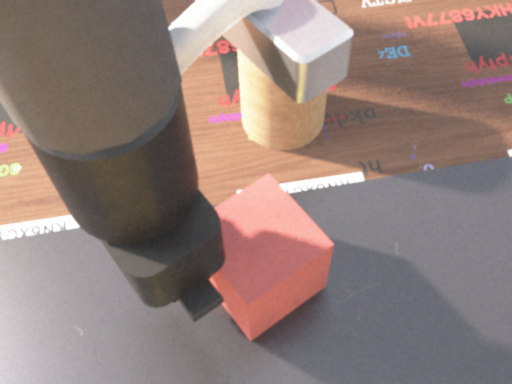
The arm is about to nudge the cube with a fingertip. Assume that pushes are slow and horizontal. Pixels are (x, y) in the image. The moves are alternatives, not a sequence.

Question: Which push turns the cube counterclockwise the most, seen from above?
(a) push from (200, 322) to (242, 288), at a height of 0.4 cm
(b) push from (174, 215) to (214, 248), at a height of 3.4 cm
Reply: (b)

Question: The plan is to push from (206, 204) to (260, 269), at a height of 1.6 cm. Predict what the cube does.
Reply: It slides along with almost no turn.

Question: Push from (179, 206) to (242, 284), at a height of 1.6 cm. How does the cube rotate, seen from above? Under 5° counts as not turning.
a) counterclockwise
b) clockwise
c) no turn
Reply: a
